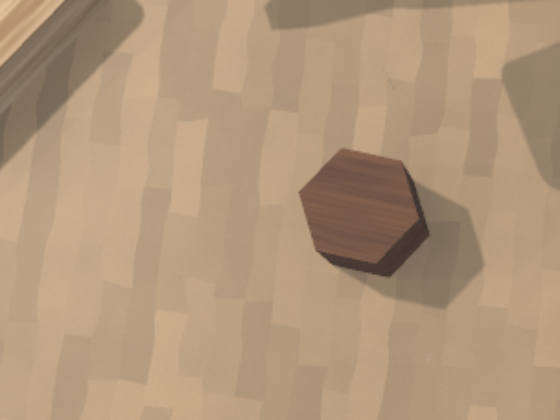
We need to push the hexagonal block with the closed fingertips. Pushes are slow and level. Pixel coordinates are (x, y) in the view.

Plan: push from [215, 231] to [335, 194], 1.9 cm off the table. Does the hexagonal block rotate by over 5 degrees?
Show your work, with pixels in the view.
In the view, it goes mostly right.
The center of mass is at [366, 214]. Projected to the push's height, it's at [363, 211].
The push's line passes above the center of mass.
Pushing right, above the center of mass, turns it clockwise.
Answer: Yes.
